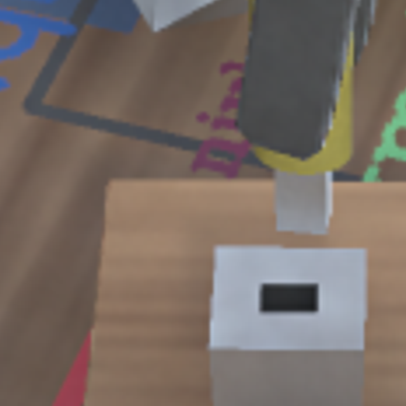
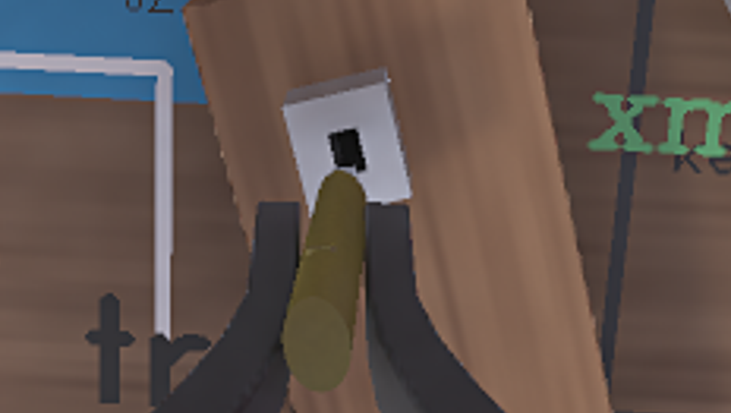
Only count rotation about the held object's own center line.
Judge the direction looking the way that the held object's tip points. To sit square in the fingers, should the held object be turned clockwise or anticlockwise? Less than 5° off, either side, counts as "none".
Clockwise

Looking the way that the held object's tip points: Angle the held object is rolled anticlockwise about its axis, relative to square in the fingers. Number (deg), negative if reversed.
8
